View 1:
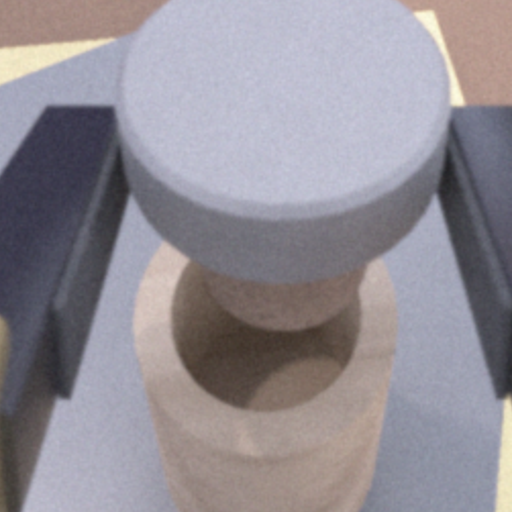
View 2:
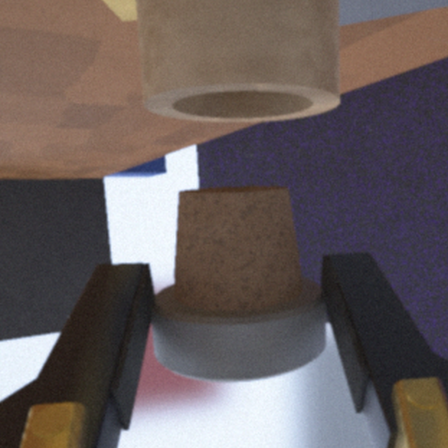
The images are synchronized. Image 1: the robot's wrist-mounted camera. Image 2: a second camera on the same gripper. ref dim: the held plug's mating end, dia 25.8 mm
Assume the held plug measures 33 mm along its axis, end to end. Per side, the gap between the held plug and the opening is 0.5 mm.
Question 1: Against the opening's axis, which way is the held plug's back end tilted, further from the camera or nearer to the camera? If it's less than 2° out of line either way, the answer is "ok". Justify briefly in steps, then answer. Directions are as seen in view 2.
Leading end at [233, 189]
30 mm back along its center line: [241, 332]
If it were straight, that would be at [240, 335]
The difference has a component of 3.0 px further from the camera
At about 1.38 px/mm, that's 3.0 / 1.38 = 2.2 mm
Its back end leans asin(2.2 / 30) = 4° that way, so its leading end points nearer to the camera
Final answer: Further

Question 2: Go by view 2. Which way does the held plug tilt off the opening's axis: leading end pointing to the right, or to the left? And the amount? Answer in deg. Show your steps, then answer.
Leading end at [233, 189]
30 mm back along its center line: [241, 332]
If it were straight, that would be at [240, 335]
The difference has a component of 0.6 px to the right
At about 4.79 px/mm, that's 0.6 / 4.79 = 0.1 mm
Its back end leans asin(0.1 / 30) = 0° that way
Final answer: 0°
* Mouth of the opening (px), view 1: [266, 308]
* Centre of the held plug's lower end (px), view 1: [284, 249]
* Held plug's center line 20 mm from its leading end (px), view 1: [283, 147]
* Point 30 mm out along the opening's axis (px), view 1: [262, 185]
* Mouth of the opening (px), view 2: [243, 106]
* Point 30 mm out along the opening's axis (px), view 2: [249, 261]
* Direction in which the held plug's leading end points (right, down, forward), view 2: [-0.03, -0.97, -0.24]
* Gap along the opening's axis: 15.5 mm
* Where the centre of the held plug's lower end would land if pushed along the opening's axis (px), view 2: [229, 106]
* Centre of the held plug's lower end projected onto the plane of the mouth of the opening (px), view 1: [284, 307]

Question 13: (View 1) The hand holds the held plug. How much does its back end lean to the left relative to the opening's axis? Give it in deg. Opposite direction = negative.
0
